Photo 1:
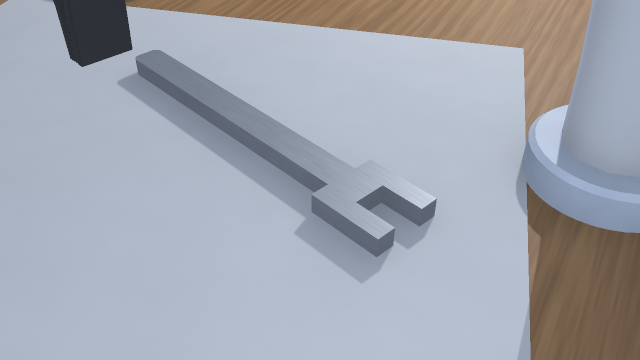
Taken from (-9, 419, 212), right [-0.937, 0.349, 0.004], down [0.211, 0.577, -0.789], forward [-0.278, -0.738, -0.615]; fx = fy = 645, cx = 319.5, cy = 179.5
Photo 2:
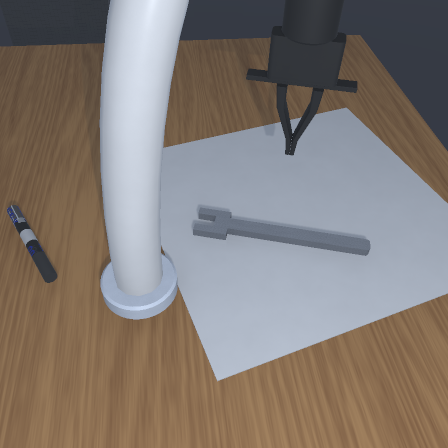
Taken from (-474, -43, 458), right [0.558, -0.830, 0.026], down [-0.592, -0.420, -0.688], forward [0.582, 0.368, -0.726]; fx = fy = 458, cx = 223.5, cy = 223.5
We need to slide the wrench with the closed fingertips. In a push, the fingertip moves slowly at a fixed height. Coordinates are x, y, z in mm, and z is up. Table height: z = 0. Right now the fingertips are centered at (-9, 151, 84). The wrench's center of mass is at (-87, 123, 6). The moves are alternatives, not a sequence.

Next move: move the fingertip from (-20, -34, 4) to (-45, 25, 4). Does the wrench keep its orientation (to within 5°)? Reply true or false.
true

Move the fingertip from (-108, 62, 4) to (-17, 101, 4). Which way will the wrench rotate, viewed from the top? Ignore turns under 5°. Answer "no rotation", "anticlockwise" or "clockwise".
anticlockwise

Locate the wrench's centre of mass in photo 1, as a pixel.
(265, 136)

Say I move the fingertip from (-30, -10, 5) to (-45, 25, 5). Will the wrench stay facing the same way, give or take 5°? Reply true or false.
true

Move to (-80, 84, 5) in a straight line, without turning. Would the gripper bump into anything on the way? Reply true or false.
true
